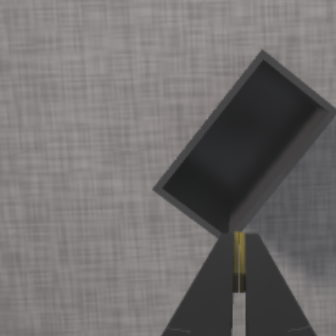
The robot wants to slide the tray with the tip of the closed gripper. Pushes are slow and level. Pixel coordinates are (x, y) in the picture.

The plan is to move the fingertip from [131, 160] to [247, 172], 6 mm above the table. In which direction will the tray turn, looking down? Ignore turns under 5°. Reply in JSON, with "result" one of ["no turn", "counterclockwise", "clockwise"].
{"result": "counterclockwise"}
